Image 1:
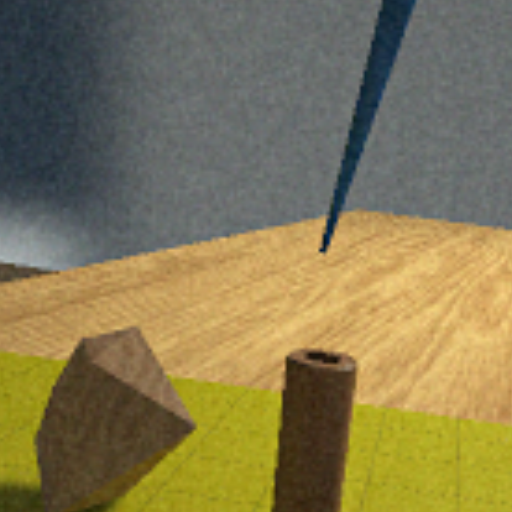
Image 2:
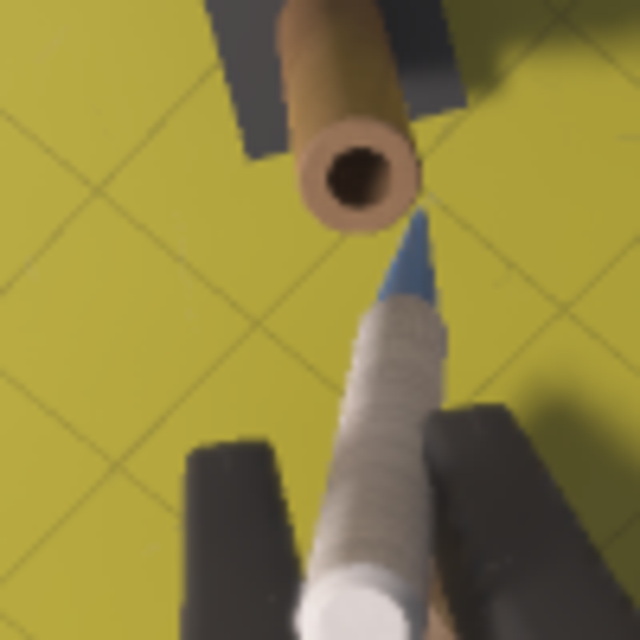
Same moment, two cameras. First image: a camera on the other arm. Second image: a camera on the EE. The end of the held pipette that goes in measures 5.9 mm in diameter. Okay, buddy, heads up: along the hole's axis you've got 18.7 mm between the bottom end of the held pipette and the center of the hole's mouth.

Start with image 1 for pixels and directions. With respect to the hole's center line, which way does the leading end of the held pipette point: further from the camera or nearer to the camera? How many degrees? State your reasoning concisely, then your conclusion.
If it were straight, the held pipette would be seen about 83° from end-on
It's seen about 79° from end-on
Its back end leans 83 - 79 = 4° nearer to the camera, so its leading end points further from the camera
=> 4° further
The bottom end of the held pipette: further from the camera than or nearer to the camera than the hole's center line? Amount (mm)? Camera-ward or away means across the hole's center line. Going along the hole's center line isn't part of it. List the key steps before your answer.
Image 1: leading end at (322, 252), hole at (322, 357)
Image 2: leading end at (420, 213), hole at (359, 178)
Let g be the gap along the axis, d the offset away from image 1's camera, and s the offset to the right in image 1
s ≈ -1.9 mm
In image 1 it looks 16.9 mm out along the axis: 0.97 g + 0.25 d = 16.9
In image 2 it looks 4.9 mm across the axis (right is positive): -0.72 d - 0.69 s = 4.9
Solving: g = 18.7 mm, d = -5.0 mm
=> 5.0 mm nearer
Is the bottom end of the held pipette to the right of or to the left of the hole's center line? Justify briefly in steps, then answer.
Leading end at (322, 252), hole at (322, 357)
Gap along the axis ≈ 18.7 mm
Pushed straight in, it lands at (311, 363)
Its miss has a component of 10.9 px to the left
Scale that way ≈ 5.84 px/mm
Offset = 10.9 / 5.84 = 1.9 mm
=> Left
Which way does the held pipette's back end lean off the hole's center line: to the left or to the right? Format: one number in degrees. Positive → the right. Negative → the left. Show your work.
Leading end at (322, 252)
30 mm back along its center line: (380, 61)
If it were straight, that would be at (343, 53)
The difference has a component of 37.3 px to the right
At about 6.65 px/mm, that's 37.3 / 6.65 = 5.6 mm
Its back end leans asin(5.6 / 30) = 11° that way, so its leading end points to the left
=> 11
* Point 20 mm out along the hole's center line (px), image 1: (335, 242)
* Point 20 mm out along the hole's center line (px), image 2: (373, 248)
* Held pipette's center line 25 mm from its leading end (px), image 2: (412, 266)
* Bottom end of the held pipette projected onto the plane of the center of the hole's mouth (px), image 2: (404, 149)
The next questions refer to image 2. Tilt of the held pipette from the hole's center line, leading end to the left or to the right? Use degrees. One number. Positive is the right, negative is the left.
4
